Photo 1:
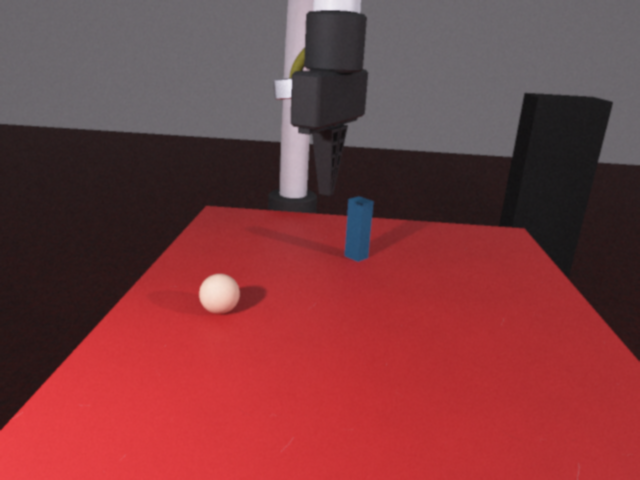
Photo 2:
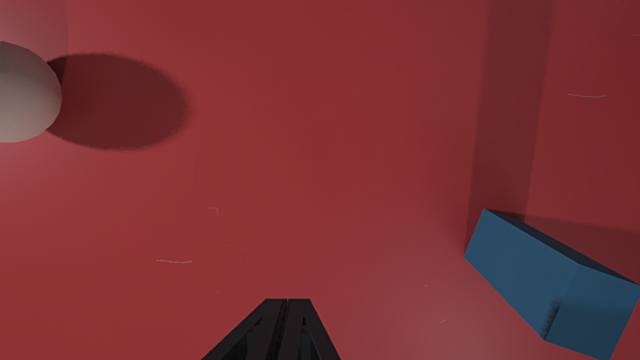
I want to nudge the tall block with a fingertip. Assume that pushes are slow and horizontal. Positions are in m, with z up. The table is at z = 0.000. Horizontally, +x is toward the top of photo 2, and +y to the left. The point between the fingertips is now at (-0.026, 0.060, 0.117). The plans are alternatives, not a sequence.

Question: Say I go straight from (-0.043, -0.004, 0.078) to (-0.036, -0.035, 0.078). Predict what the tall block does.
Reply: It starts to tip over.

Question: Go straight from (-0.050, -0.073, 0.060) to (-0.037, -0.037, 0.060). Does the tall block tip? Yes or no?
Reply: Yes

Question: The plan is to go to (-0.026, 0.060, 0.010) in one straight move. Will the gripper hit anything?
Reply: No

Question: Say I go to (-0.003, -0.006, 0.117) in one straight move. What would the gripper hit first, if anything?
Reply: Nothing

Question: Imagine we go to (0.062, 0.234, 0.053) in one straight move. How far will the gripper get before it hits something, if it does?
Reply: All the way
